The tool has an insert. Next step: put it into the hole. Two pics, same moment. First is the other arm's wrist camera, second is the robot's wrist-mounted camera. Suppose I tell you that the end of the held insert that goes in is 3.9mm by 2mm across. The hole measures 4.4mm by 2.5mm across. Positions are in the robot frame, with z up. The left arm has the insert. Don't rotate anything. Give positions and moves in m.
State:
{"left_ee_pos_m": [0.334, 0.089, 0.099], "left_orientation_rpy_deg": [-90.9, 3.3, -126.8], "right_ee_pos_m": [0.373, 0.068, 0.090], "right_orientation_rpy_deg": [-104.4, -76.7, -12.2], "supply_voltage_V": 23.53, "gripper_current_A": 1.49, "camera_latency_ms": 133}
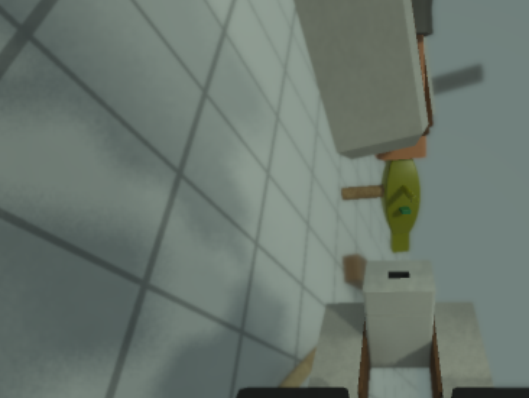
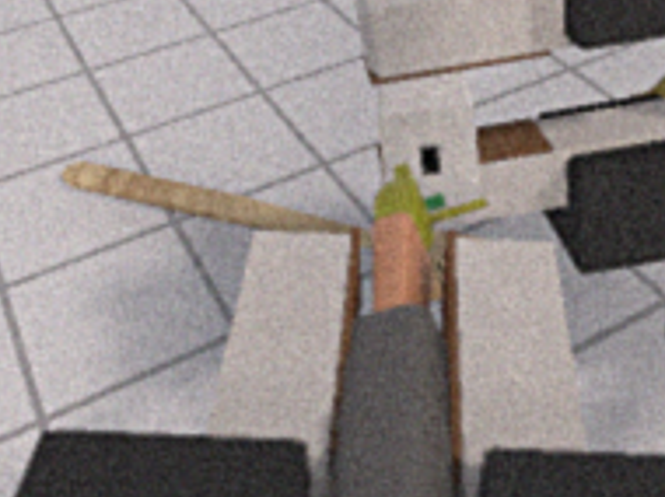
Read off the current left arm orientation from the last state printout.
[-90.9, 3.3, -126.8]

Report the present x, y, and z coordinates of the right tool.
[0.373, 0.068, 0.090]
